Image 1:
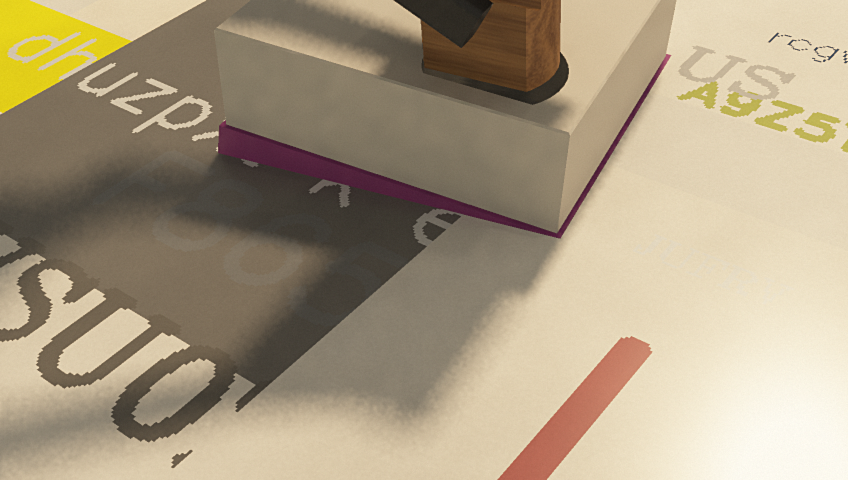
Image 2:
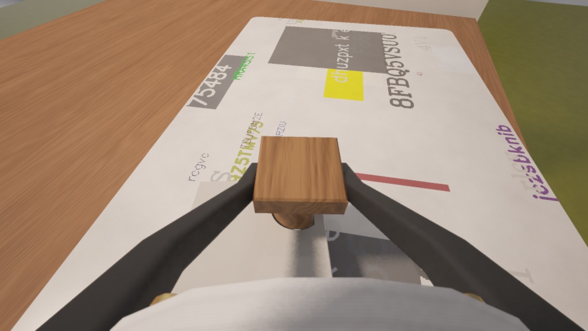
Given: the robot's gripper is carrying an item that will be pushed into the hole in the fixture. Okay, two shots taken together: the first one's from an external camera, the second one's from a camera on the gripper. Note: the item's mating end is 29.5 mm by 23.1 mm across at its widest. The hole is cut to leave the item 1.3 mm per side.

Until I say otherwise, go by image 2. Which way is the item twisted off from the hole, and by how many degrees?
Clockwise, 2°
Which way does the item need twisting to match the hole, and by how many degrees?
Counterclockwise, 2°
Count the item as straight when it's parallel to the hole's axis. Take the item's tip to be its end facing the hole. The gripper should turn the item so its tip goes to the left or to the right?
So the tip goes to the right.
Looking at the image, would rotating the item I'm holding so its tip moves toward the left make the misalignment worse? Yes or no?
Yes
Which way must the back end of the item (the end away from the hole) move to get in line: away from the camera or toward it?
Away from the camera
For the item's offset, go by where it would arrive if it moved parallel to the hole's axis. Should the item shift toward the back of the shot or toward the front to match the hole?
Toward the back
